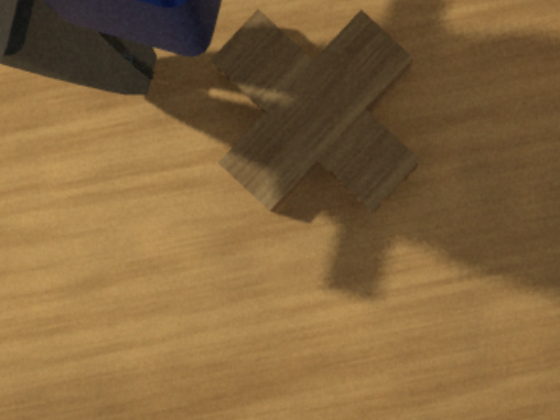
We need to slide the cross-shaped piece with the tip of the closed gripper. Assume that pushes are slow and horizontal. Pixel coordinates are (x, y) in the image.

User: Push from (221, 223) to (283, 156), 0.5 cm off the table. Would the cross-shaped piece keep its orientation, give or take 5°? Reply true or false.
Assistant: true
